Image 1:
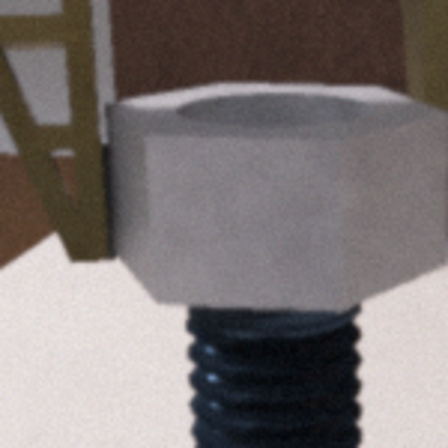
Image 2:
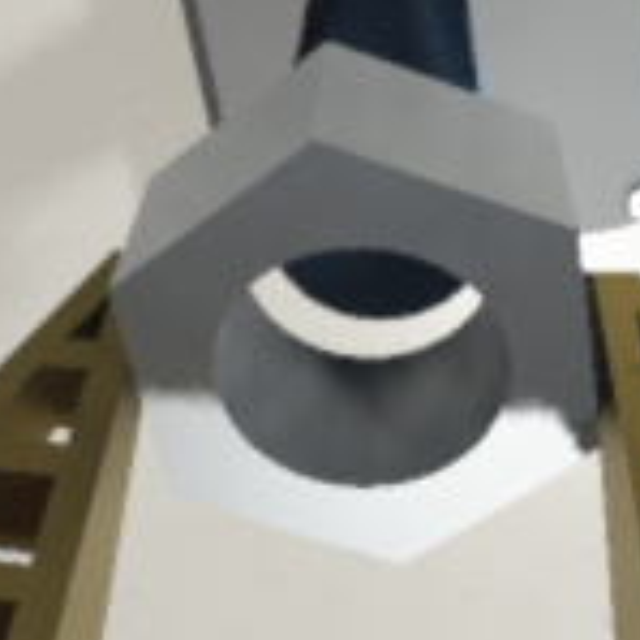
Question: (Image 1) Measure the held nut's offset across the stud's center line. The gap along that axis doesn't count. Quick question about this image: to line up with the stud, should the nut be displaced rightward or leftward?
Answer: It should be displaced leftward.
